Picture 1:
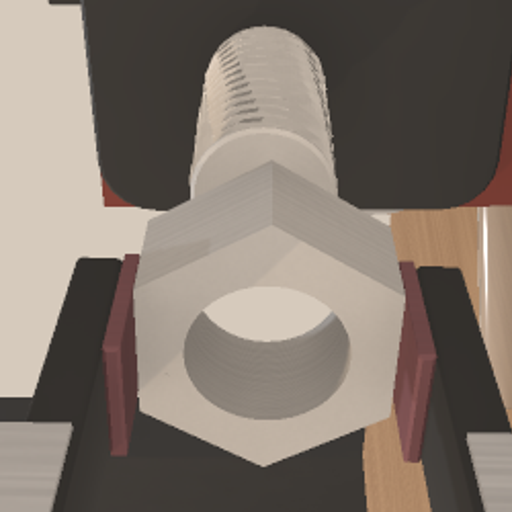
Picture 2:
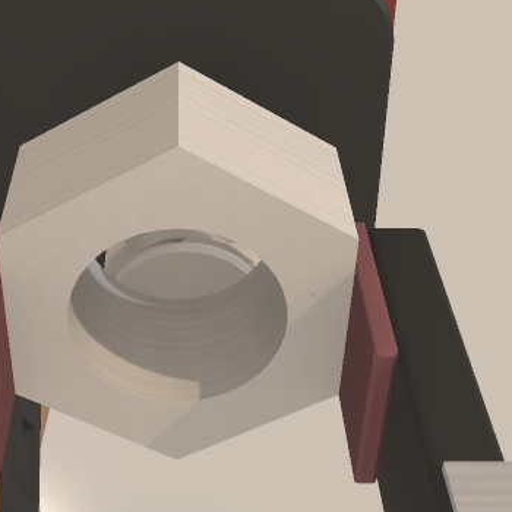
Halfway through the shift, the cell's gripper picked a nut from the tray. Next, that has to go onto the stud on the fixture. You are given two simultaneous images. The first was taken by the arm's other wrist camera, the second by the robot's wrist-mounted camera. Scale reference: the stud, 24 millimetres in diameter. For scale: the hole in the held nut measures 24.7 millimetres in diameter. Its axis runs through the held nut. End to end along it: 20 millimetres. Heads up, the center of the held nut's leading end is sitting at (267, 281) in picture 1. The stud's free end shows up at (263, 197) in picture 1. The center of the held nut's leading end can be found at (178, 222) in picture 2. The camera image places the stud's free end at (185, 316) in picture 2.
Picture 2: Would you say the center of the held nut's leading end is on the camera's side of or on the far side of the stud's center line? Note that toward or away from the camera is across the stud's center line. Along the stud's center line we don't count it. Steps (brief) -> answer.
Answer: Picture 2: leading end at (178, 222), stud at (185, 316)
Picture 1: leading end at (267, 281), stud at (263, 197)
Let g be the gap along the axis, d the offset away from picture 2's camera, and s the offset to the right in picture 2
s ≈ -1.0 mm
In picture 2 it looks -12.1 mm out along the axis: 0.62 g + 0.79 d = -12.1
In picture 1 it looks 13.8 mm out along the axis: 0.47 g - 0.88 d - 0.01 s = 13.8
Solving: g = 0.3 mm, d = -15.5 mm
Answer: Camera's side
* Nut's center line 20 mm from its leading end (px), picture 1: (267, 354)
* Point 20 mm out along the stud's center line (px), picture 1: (262, 264)
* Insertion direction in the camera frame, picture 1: [0.00, -0.55, 0.84]
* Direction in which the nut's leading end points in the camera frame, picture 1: [0.00, -0.55, 0.84]
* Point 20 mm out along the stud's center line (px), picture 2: (186, 418)
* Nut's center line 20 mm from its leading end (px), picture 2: (177, 318)
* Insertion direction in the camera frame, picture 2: [-0.01, -0.60, 0.80]
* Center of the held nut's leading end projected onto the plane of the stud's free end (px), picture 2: (178, 221)
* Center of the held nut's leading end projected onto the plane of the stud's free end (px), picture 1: (267, 280)
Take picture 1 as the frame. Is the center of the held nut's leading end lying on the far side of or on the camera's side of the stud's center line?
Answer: Far side
